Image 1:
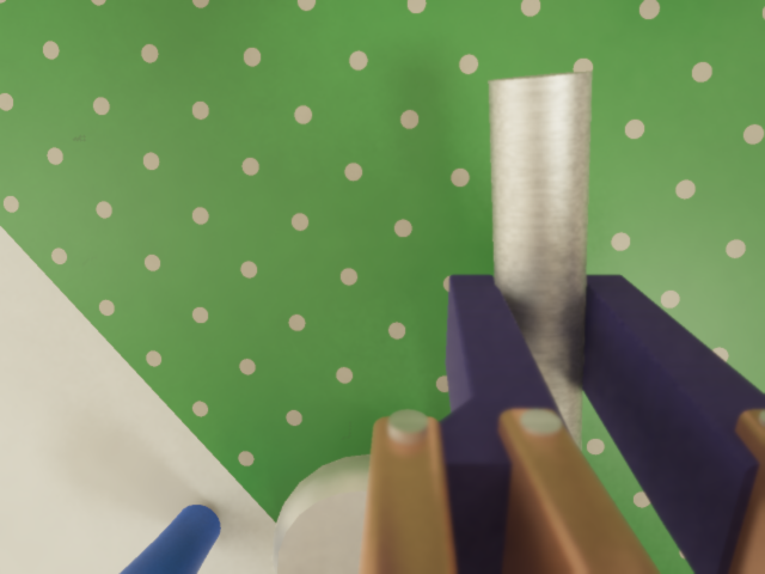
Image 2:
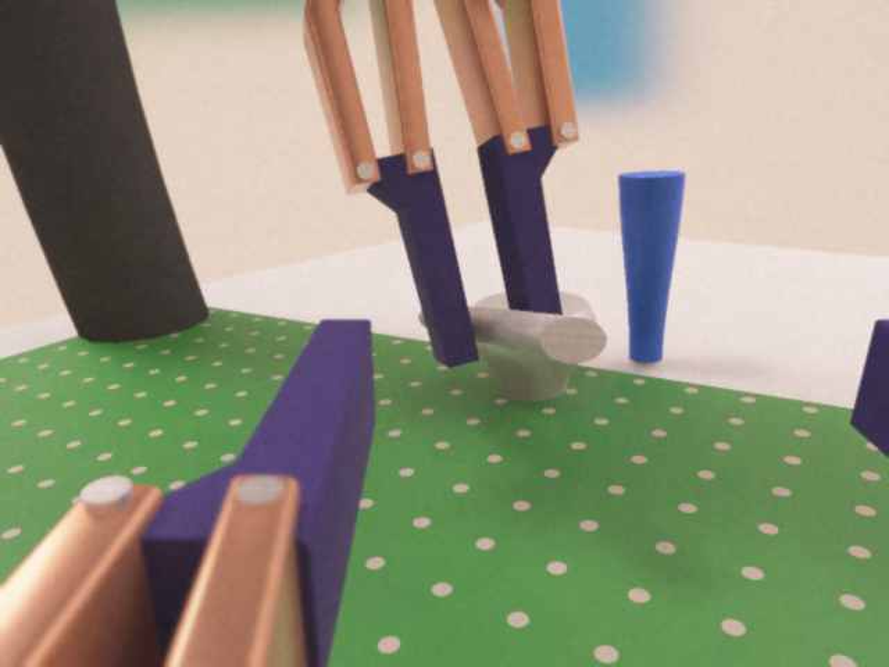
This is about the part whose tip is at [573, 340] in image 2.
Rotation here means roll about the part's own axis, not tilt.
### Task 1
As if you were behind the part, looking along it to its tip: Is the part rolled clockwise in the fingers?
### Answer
No
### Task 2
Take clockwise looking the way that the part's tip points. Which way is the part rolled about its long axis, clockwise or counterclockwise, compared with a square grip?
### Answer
Counterclockwise
